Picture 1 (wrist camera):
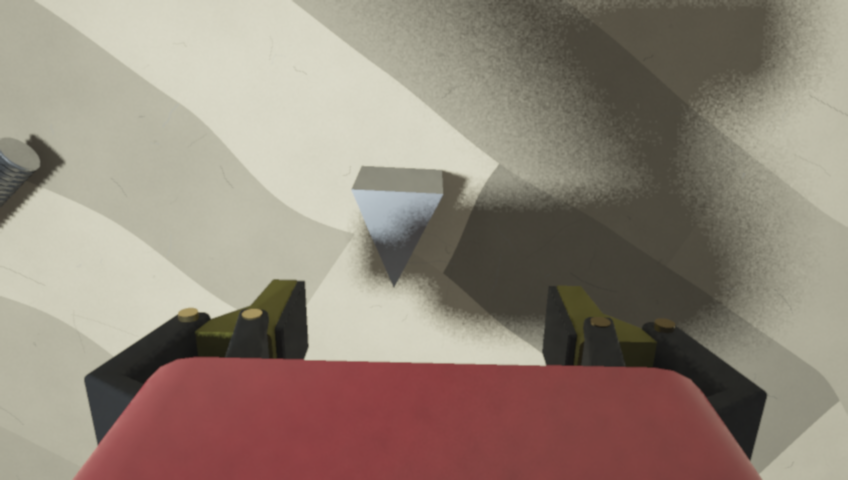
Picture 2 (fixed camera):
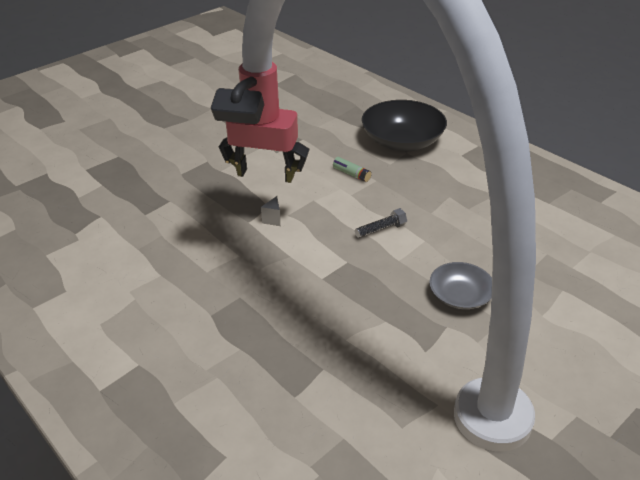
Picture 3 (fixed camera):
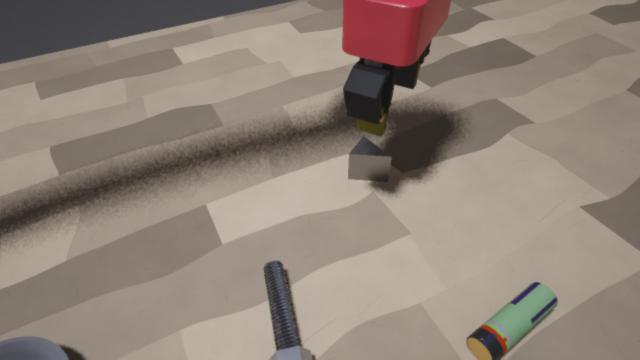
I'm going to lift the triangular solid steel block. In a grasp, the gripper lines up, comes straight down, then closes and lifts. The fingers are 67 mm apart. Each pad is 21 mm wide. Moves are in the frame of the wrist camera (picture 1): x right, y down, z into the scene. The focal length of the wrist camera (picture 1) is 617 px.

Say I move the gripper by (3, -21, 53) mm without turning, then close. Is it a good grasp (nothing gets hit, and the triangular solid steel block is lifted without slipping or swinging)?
Yes

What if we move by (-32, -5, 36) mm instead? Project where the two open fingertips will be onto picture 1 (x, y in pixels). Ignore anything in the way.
(232, 287) and (428, 292)

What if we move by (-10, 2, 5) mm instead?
(275, 317) and (506, 322)
